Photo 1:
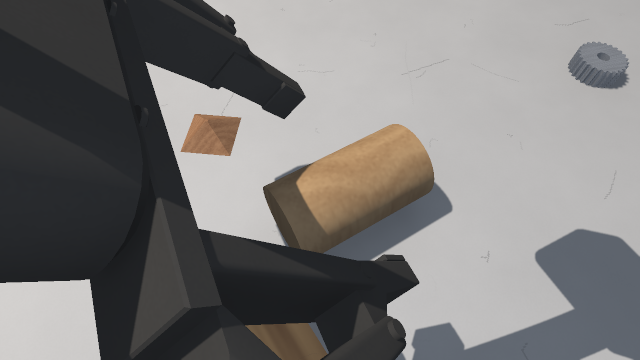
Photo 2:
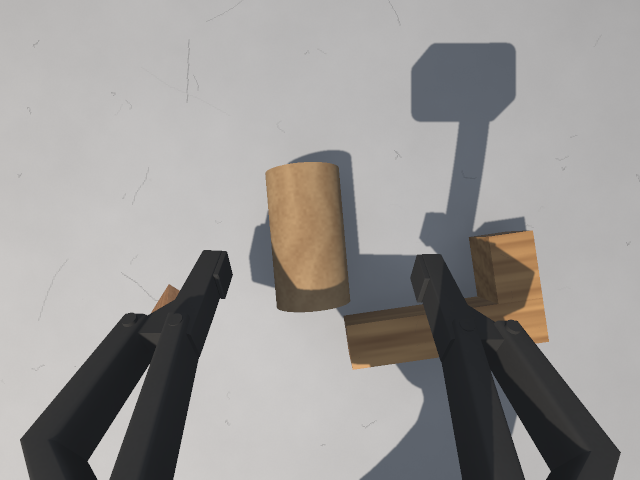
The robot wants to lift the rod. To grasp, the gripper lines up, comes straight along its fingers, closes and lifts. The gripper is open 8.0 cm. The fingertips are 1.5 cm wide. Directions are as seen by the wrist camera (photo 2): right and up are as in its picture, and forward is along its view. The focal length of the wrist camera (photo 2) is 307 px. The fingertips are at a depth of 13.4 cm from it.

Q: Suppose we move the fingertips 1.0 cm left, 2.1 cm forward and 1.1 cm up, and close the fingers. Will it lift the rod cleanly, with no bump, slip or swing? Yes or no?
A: Yes

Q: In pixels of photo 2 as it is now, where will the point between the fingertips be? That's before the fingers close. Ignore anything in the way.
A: (300, 238)

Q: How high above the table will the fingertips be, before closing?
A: 2.9 cm

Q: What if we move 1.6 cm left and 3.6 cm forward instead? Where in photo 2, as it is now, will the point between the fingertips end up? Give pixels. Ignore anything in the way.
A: (292, 259)

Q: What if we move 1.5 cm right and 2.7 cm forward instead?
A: (349, 260)

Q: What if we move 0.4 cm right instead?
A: (330, 264)

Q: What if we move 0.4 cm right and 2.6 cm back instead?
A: (332, 270)

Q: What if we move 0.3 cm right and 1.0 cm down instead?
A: (327, 287)

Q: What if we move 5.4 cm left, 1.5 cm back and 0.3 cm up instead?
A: (182, 260)

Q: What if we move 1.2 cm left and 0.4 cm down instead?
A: (295, 273)
